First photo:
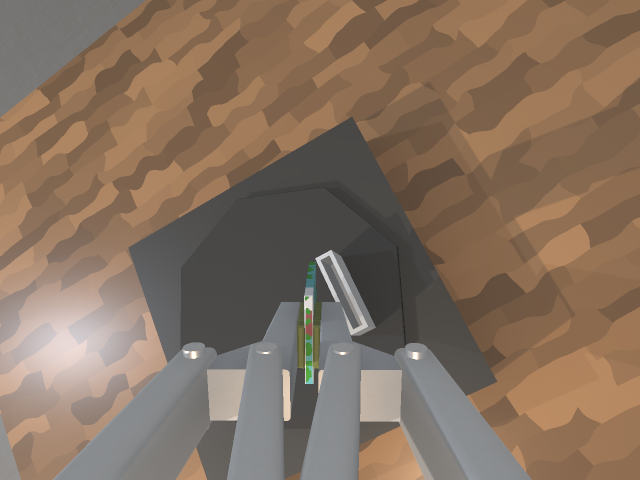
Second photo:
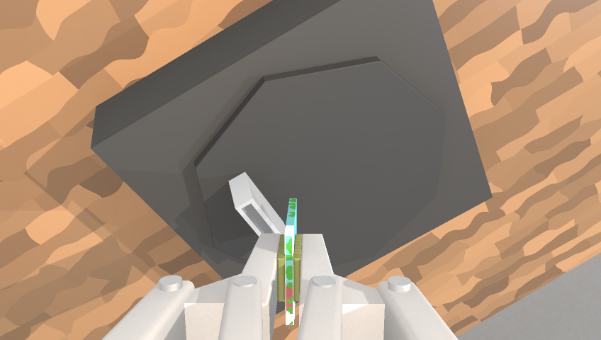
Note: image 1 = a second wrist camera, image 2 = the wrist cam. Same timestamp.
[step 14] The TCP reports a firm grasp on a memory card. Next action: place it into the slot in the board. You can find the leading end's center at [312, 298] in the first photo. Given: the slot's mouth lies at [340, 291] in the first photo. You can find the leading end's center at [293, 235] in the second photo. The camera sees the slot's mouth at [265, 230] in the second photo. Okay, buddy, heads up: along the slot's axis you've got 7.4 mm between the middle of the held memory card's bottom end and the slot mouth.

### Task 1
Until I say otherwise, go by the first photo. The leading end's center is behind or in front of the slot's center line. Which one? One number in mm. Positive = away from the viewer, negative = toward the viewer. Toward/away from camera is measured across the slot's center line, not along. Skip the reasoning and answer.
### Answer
6.1
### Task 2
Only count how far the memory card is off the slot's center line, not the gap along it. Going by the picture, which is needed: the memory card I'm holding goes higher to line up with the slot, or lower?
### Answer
higher
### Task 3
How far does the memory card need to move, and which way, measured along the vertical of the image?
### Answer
4.7 mm toward the top
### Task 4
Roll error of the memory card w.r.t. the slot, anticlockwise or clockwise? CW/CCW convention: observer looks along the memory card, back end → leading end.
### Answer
Clockwise
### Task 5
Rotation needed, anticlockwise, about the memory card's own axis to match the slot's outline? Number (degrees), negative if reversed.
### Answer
29
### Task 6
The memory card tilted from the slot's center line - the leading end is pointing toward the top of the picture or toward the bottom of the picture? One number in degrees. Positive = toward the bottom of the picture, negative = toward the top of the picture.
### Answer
-18
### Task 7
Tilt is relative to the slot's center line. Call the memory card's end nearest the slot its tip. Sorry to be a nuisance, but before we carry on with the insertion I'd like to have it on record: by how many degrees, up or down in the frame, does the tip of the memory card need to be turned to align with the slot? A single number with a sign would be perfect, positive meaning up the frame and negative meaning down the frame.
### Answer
-18°
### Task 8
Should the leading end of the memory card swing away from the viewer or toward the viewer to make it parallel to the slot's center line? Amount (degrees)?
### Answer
22 degrees toward
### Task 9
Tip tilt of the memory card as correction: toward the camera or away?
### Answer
As correction, the tip should be tilted 22° toward the camera.
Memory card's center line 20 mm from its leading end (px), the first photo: [310, 322]
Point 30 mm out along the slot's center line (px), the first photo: [313, 281]
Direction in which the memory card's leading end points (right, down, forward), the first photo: [0.02, -0.22, 0.97]
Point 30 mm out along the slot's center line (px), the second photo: [287, 303]
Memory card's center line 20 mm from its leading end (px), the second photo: [291, 261]
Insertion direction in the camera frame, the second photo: [-0.25, -0.58, 0.78]
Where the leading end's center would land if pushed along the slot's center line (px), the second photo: [287, 220]
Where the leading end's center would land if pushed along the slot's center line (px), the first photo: [319, 300]
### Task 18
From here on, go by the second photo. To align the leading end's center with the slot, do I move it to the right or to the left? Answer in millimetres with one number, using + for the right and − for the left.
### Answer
-7.6
